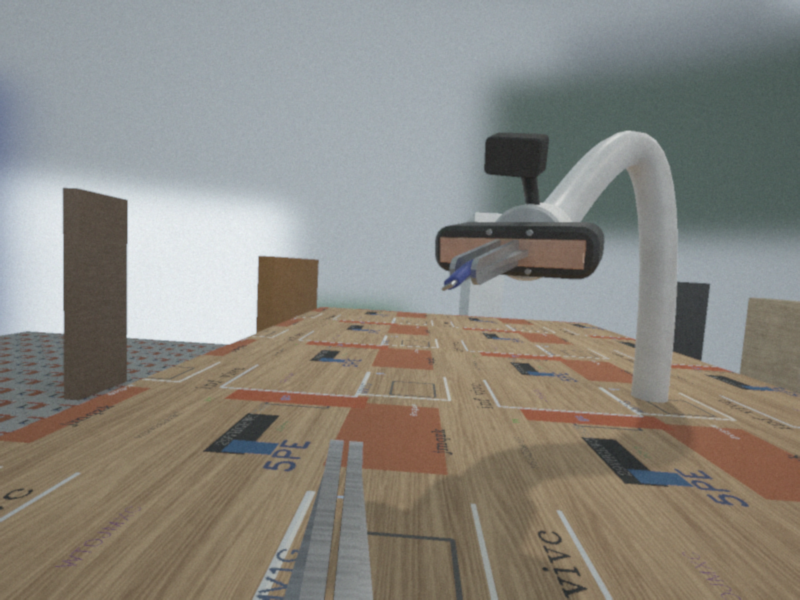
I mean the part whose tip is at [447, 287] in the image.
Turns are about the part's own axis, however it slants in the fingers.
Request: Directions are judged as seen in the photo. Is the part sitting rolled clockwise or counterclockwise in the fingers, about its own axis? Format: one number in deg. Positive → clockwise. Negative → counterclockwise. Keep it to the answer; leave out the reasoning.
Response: -28.6

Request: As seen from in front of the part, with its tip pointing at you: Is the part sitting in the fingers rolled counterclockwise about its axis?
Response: yes
